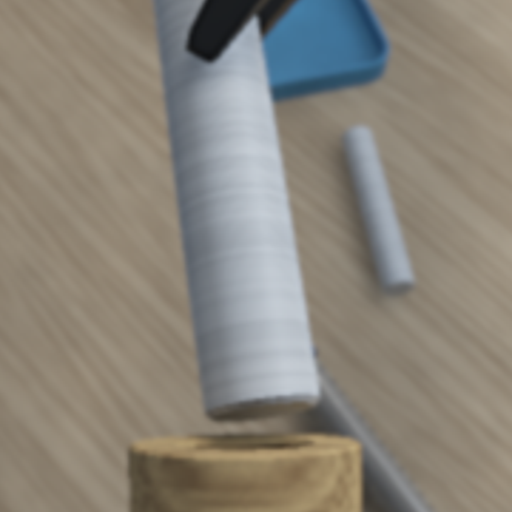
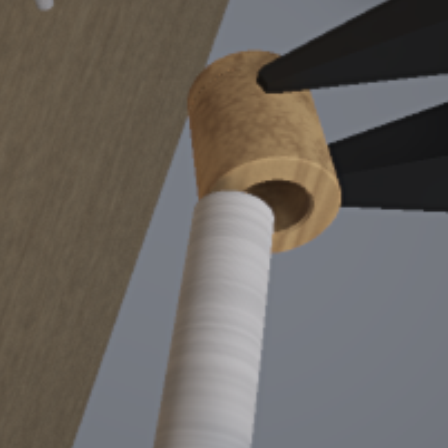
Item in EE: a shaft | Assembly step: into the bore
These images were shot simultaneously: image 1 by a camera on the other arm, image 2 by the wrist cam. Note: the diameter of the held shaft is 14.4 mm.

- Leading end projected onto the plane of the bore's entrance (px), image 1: x=263, y=437

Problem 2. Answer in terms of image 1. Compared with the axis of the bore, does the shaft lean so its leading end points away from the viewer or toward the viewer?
Toward

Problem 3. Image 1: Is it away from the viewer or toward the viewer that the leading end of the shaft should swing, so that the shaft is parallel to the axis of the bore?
Away

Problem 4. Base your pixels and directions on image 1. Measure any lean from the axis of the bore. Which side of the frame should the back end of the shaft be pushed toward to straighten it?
Right

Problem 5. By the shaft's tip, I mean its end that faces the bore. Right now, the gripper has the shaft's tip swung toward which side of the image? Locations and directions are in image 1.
Right
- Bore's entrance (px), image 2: x=271, y=210
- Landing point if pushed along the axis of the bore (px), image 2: x=232, y=200

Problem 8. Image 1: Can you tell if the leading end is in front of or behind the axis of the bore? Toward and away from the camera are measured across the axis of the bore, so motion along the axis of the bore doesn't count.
Behind

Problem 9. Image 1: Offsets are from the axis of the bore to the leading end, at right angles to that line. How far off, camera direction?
7.9 mm too far from the camera.
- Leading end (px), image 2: x=234, y=213
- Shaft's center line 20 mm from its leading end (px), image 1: x=240, y=258
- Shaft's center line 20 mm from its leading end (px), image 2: x=221, y=310
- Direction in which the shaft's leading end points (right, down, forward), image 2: [0.13, -0.77, 0.63]
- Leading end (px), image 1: x=263, y=412
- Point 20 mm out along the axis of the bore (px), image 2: x=289, y=297
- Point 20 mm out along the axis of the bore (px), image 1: x=242, y=269
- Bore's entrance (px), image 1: x=244, y=443
